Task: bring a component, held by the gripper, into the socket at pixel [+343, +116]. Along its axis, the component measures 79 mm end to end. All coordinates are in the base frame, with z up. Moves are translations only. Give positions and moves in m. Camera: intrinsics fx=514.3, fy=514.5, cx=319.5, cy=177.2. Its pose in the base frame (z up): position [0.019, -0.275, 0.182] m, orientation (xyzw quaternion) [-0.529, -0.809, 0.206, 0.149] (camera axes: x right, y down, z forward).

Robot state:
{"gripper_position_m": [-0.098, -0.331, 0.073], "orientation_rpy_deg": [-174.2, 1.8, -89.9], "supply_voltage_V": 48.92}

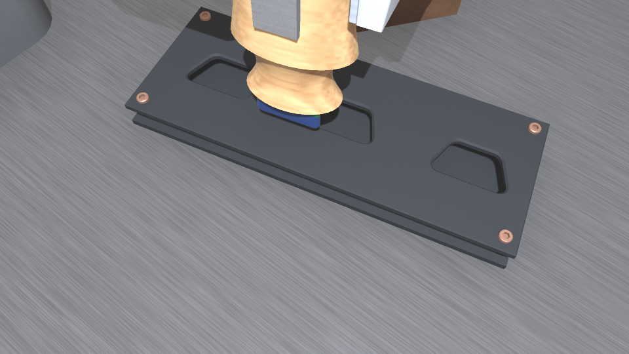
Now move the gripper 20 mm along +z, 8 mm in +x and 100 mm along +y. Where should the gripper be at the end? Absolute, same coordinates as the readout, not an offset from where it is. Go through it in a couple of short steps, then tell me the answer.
Now at [-0.098, -0.331, 0.073]
Move by [0.008, 0.100, 0.020]
x: -0.098 + 0.008 = -0.090
y: -0.331 + 0.100 = -0.231
z: 0.073 + 0.020 = 0.093
Answer: [-0.090, -0.231, 0.093]
